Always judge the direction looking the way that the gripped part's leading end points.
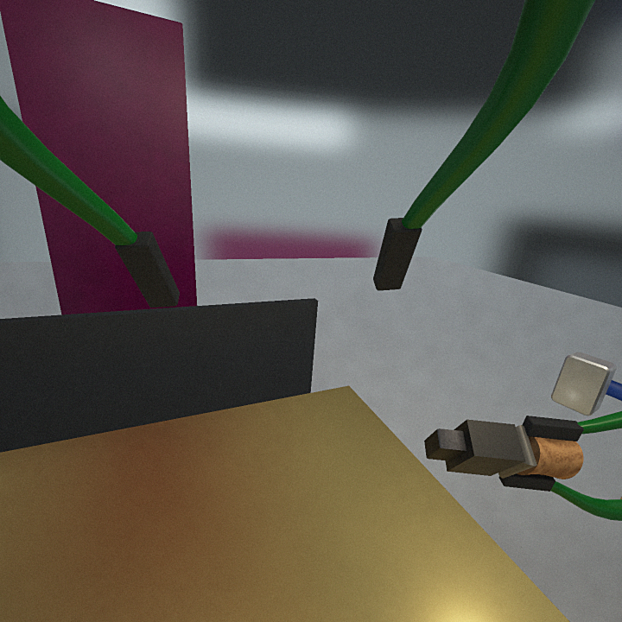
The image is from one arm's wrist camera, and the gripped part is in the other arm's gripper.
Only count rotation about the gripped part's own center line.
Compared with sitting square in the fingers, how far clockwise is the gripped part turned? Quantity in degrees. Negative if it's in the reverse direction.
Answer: -29
